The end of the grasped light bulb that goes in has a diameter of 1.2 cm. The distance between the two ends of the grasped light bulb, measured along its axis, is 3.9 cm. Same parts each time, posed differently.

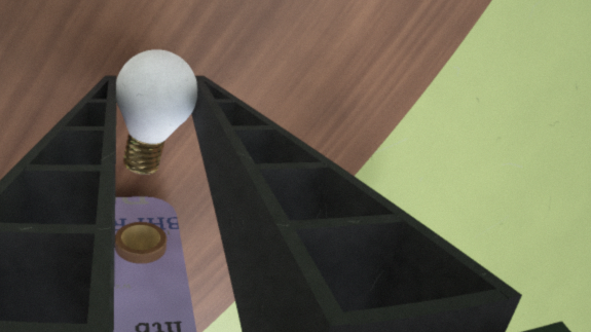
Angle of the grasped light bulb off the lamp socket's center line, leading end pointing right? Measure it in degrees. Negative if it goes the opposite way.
-9
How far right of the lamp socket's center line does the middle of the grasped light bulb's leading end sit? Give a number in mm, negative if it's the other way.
-0.5
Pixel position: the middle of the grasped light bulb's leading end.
[140, 164]

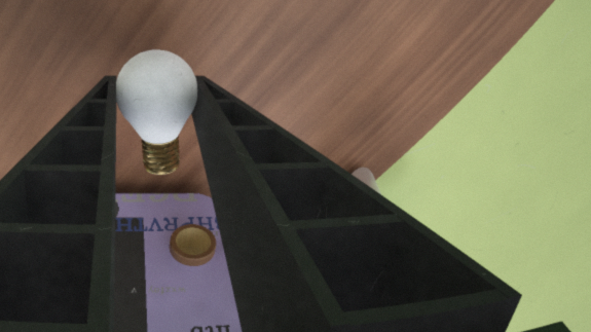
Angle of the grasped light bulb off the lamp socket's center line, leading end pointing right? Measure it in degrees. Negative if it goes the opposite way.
7
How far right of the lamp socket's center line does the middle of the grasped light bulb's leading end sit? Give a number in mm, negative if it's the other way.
-13.8
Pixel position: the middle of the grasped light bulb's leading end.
[161, 165]

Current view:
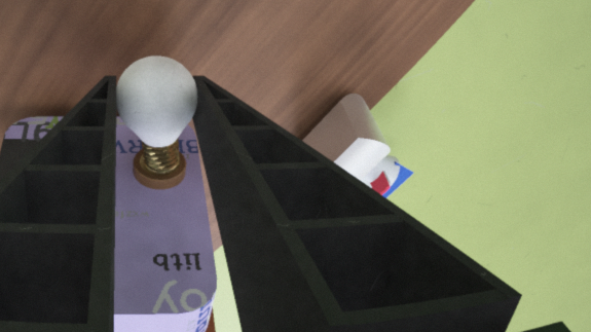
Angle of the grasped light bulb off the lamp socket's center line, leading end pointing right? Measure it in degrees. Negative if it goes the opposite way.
6
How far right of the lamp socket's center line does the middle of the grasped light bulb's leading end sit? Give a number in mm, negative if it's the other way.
0.6
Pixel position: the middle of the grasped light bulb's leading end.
[161, 161]

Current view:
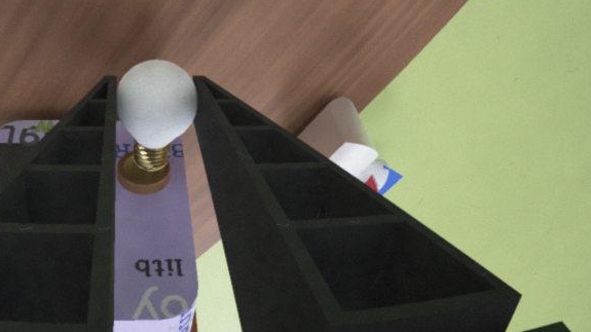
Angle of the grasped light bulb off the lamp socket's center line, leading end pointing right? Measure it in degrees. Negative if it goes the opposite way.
-2
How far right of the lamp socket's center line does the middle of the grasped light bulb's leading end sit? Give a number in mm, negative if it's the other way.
2.0
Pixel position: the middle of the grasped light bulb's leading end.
[150, 158]

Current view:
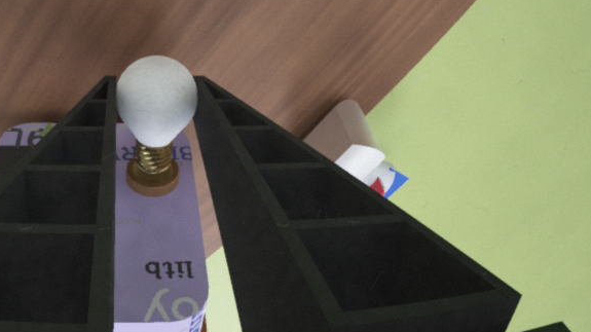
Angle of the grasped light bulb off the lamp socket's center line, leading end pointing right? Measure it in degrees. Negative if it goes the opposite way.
0
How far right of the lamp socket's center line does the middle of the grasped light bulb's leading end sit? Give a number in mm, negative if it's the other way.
0.0
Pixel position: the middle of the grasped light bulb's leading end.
[153, 162]
